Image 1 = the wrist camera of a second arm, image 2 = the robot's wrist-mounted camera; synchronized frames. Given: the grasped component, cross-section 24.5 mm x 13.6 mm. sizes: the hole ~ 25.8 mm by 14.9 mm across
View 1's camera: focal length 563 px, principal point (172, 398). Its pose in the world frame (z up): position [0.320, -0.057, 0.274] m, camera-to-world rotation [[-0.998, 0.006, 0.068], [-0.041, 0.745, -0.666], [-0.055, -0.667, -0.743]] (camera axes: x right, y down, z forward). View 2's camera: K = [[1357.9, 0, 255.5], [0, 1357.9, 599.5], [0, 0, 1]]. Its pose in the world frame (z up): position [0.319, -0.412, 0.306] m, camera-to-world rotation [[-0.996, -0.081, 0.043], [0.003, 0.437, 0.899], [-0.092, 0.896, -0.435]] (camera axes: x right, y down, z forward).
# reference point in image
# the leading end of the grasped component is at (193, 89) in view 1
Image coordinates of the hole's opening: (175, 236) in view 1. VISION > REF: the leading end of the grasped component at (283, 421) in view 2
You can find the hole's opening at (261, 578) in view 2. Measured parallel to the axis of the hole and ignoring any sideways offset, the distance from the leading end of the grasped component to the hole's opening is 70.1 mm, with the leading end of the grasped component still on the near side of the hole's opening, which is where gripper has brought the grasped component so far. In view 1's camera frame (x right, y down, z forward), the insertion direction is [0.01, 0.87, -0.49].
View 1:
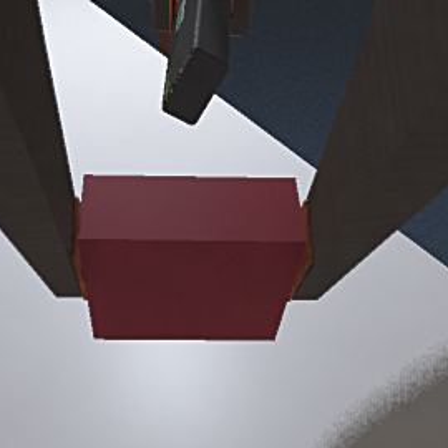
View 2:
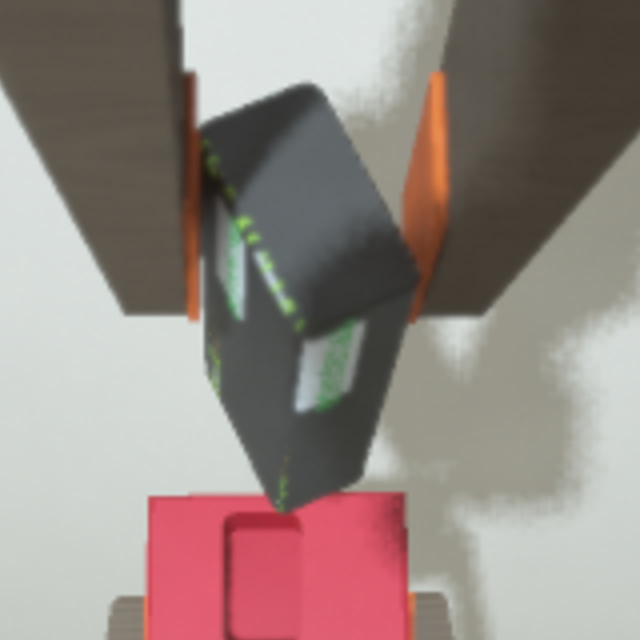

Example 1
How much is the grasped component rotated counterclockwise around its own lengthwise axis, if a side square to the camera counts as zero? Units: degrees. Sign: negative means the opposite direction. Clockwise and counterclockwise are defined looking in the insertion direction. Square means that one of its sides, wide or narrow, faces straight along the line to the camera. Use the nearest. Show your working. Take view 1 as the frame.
Across its tip, its midline runs from (176, 80) to (210, 98)
Square to the camera, that would run from (174, 87) to (213, 91)
So it's rolled about 24° counterclockwise
So: 24
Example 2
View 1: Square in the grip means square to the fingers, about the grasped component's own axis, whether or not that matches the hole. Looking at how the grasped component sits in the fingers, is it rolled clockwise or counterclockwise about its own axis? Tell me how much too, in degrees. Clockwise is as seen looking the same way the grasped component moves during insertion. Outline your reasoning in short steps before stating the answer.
Across its tip, its midline runs from (176, 80) to (210, 98)
Square in the fingers, that would run from (174, 88) to (213, 91)
So it's rolled about 25° counterclockwise
So: Counterclockwise, 25 degrees
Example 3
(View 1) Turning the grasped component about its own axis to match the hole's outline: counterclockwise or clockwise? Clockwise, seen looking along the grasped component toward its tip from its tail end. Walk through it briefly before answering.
Across its tip, its midline runs from (176, 80) to (210, 98)
Matched to the hole, that would run from (174, 88) to (213, 91)
So it's rolled about 25° counterclockwise
So: Clockwise
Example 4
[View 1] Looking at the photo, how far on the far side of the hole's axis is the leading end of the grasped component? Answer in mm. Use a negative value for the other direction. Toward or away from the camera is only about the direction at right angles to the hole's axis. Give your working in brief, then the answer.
View 1: tip at (193, 89), hole at (175, 236)
View 2: tip at (283, 421), hole at (261, 578)
Let g be the gap along the axis, d the offset away from view 1's camera, and s the offset to the right in view 1
s ≈ 6.6 mm
In view 1 it looks 46.3 mm out along the axis: 0.7 g - 0.71 d + 0.02 s = 46.3
In view 2 it looks 20.2 mm out along the axis: 0.25 g + 0.93 d - 0.27 s = 20.2
Solving: g = 70.7 mm, d = 4.6 mm
So: 4.6
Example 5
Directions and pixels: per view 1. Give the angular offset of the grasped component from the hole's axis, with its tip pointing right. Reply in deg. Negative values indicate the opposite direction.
-5
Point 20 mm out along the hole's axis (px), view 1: (174, 183)
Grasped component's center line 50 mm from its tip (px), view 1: (200, 9)
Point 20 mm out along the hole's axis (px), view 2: (255, 549)
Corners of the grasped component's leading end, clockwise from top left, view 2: (205, 366), (288, 330), (363, 477), (279, 515)
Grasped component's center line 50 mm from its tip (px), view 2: (303, 238)
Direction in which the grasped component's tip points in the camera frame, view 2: [-0.02, 0.24, 0.97]
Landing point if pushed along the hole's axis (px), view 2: (298, 557)
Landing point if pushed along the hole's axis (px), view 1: (201, 247)
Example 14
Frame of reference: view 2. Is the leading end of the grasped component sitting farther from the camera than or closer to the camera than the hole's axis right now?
Farther
